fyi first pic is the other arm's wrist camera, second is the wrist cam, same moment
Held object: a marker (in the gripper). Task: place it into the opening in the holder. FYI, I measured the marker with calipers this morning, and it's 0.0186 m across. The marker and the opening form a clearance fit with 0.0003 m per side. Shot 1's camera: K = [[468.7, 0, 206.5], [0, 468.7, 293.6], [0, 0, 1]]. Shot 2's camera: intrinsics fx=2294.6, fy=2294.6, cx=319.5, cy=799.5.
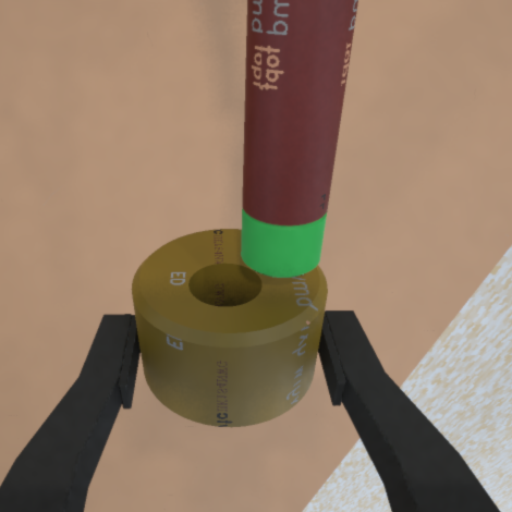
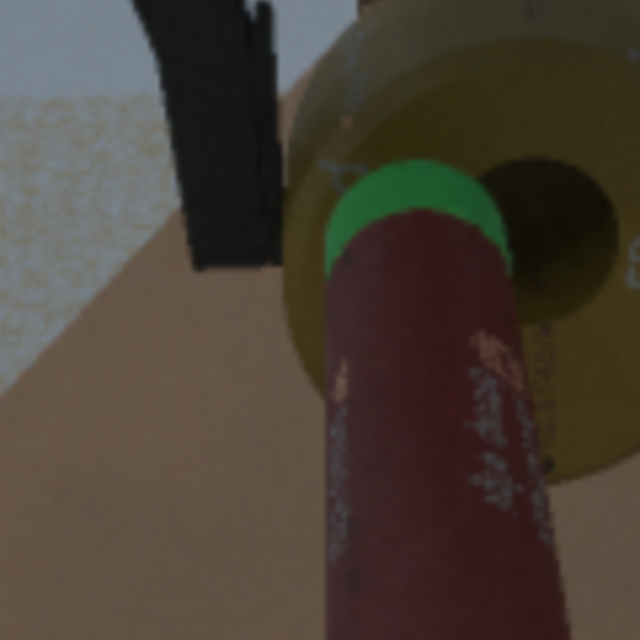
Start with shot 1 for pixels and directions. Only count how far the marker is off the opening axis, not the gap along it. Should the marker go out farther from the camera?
Yes
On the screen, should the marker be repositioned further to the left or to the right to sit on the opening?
It should be repositioned further to the left.
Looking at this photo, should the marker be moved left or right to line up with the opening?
It should be moved left.
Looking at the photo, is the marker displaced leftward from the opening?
No
